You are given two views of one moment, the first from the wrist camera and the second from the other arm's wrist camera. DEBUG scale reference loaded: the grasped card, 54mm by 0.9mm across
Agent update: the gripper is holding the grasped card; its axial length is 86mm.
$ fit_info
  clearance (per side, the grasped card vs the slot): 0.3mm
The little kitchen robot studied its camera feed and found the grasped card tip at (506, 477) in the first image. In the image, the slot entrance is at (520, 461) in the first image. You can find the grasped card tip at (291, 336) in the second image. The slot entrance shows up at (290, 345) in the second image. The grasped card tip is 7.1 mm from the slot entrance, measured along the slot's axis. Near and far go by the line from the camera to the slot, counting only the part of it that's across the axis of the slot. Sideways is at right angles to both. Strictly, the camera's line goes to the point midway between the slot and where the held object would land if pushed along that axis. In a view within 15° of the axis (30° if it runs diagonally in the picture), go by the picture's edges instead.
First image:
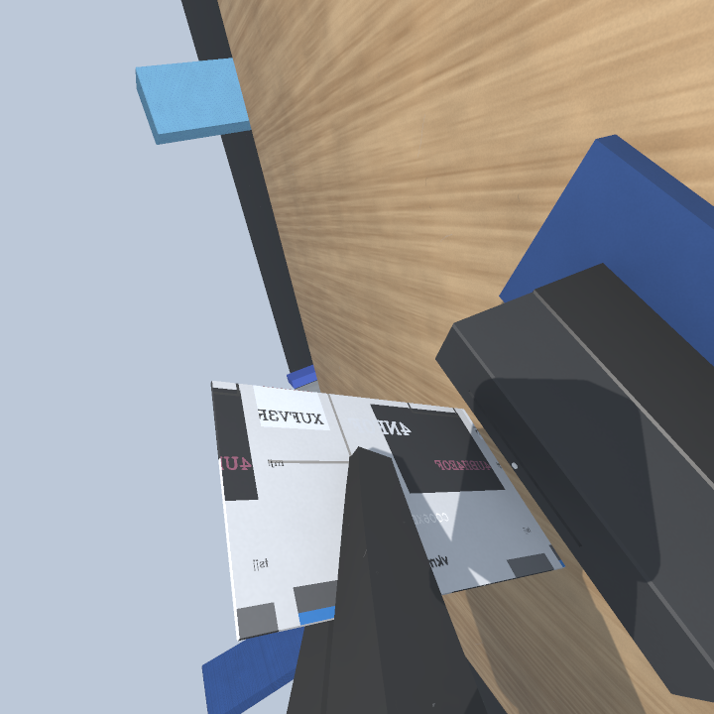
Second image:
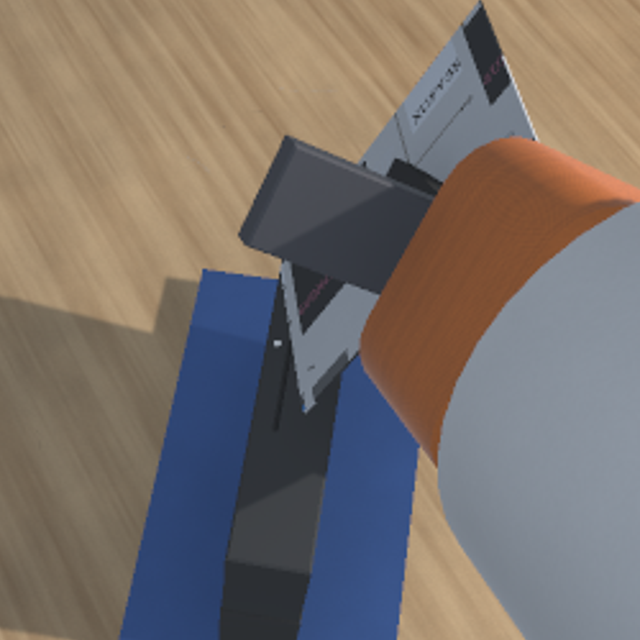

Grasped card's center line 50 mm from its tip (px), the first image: (373, 479)
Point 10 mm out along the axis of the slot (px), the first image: (495, 476)
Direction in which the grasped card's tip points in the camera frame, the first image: [0.83, 0.15, 0.53]
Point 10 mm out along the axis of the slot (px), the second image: (293, 324)
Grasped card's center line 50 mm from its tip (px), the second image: (404, 197)
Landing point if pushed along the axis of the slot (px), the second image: (289, 351)
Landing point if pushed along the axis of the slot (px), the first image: (524, 467)
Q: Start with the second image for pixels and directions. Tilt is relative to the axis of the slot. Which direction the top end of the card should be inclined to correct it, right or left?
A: It should be inclined to the left.
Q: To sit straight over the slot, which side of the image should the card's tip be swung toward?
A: Right
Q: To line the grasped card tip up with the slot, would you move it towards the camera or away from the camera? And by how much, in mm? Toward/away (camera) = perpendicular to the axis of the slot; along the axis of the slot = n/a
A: Away, 1.9 mm
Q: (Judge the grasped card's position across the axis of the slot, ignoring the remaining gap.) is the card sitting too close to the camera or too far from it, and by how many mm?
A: too close to the camera, 1.9 mm
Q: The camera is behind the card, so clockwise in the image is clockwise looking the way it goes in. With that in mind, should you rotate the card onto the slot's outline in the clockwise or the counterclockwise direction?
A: Rotate it in the clockwise direction.
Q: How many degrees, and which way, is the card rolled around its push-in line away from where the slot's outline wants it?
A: 11.6° counterclockwise.
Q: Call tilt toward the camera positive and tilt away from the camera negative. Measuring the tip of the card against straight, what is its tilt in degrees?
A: +16.7°
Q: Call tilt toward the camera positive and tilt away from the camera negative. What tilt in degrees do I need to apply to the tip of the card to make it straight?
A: -16.7°
